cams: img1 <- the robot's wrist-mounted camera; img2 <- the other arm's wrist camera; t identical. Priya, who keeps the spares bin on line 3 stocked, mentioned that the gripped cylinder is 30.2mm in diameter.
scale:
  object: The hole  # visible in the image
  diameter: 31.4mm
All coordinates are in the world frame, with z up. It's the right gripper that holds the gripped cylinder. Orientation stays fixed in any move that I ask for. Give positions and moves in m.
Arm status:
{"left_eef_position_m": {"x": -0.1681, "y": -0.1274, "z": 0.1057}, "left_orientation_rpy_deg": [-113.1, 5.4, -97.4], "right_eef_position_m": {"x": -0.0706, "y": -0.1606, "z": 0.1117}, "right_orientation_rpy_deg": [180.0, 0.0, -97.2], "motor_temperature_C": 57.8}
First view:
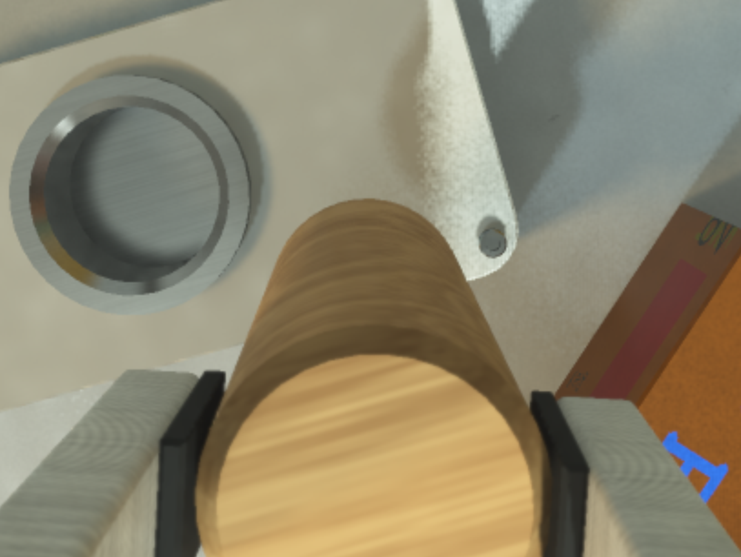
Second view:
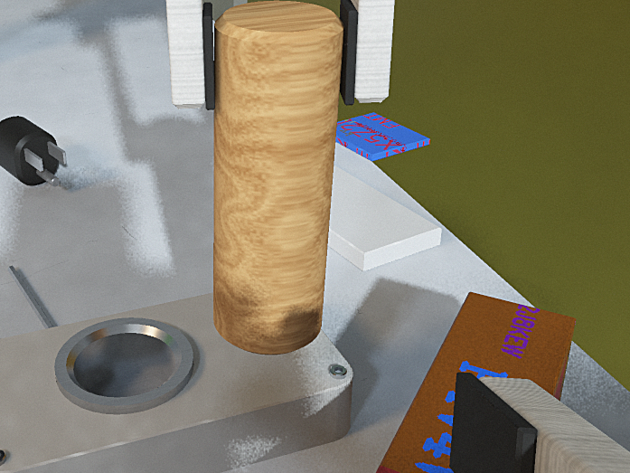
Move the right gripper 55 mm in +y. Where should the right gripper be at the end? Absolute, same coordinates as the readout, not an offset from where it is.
{"x": -0.0706, "y": -0.1056, "z": 0.1117}
